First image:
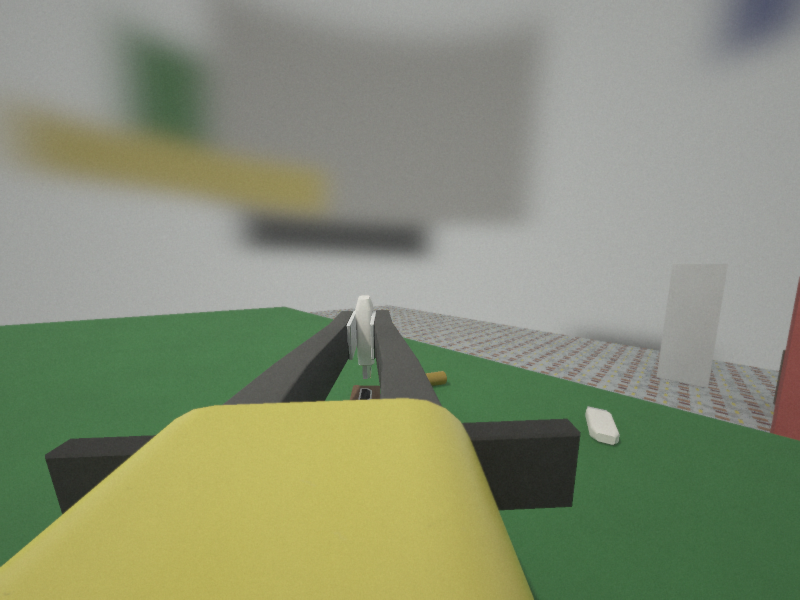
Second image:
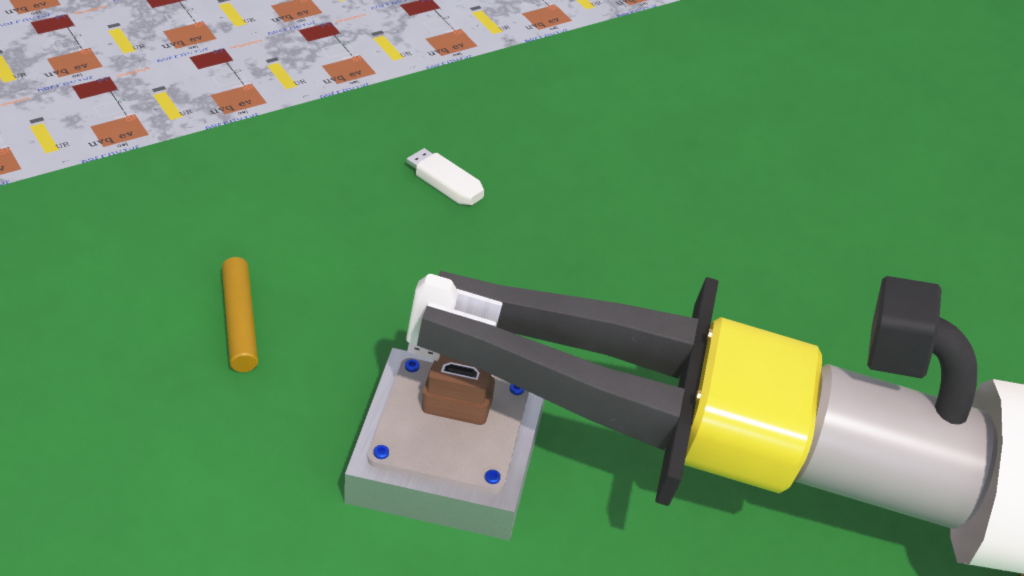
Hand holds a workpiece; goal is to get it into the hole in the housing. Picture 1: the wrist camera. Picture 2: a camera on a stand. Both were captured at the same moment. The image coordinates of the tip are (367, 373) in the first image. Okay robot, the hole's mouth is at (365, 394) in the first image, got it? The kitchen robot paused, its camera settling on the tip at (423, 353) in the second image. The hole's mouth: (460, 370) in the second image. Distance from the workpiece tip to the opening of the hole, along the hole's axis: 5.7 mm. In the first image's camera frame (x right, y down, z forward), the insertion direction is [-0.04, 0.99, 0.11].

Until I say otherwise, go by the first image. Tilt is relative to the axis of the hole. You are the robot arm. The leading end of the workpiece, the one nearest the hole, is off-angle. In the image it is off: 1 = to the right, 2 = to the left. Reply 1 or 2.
1
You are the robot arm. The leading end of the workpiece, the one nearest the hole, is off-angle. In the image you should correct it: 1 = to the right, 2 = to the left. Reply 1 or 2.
2
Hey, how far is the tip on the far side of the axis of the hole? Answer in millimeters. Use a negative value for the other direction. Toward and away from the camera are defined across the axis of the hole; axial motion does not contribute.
17.1
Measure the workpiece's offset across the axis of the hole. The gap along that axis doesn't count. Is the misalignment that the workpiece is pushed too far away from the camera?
Yes
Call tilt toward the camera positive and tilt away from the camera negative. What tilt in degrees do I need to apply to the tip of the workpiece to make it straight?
+5°
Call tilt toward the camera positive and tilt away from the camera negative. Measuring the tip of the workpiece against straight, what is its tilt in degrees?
-5°
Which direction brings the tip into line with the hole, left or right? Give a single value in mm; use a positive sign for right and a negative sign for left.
-0.8
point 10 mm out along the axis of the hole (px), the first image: (366, 377)
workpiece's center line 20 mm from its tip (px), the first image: (366, 342)
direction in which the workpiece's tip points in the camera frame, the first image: [0.02, 0.98, 0.21]
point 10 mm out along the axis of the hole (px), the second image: (462, 354)
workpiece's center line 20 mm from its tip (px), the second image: (430, 324)
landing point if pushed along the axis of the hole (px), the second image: (423, 362)
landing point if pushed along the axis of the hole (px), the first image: (367, 382)
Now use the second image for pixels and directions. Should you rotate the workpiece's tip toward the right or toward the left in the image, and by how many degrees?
Toward the right, 5°
